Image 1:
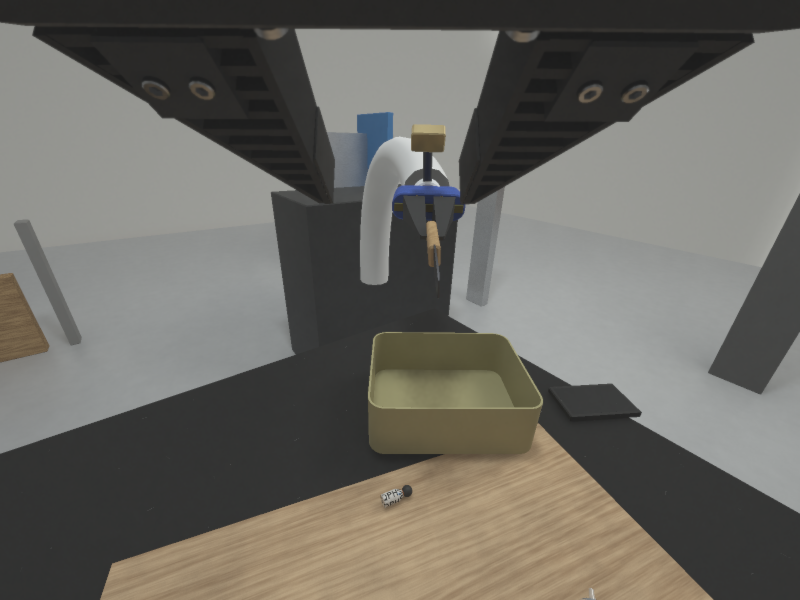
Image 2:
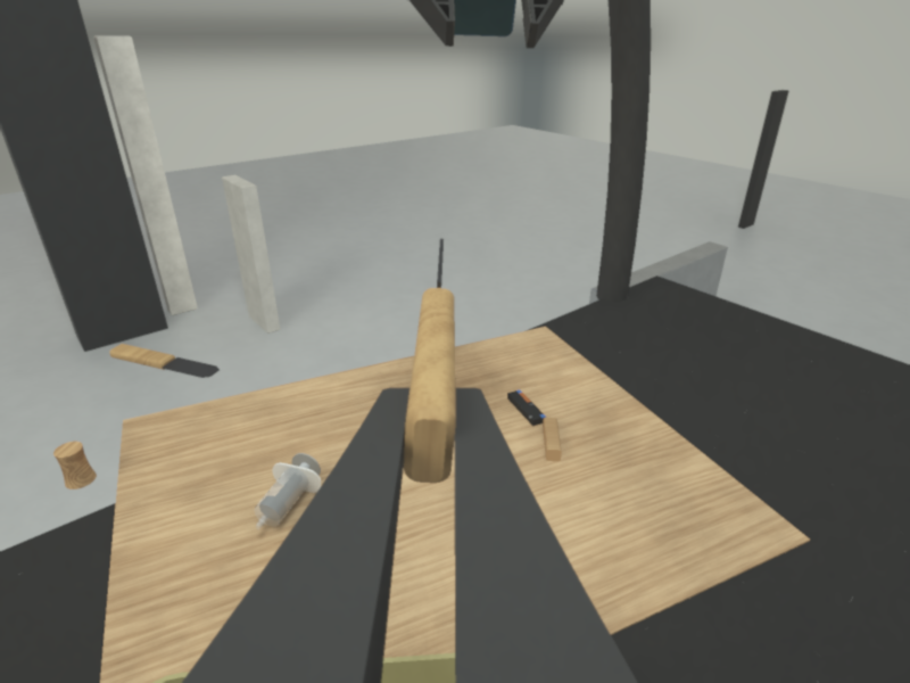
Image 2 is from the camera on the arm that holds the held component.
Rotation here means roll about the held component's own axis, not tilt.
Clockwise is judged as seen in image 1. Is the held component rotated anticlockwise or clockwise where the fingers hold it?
Anticlockwise
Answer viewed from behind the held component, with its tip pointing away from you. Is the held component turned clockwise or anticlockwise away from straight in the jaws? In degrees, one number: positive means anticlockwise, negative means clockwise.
-4
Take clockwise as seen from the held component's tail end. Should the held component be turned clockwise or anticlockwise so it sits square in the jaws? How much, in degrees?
4 degrees anticlockwise
